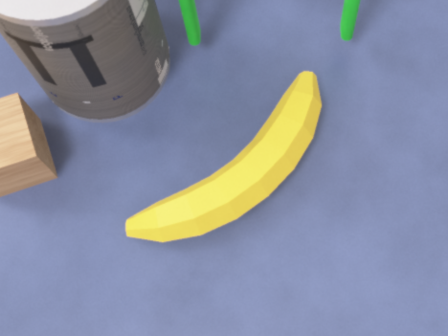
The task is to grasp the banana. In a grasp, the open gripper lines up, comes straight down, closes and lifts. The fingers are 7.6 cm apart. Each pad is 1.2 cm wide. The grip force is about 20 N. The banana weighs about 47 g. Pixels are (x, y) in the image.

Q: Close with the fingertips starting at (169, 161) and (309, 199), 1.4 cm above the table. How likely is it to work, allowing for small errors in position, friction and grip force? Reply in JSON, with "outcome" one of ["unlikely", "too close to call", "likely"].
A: {"outcome": "unlikely"}
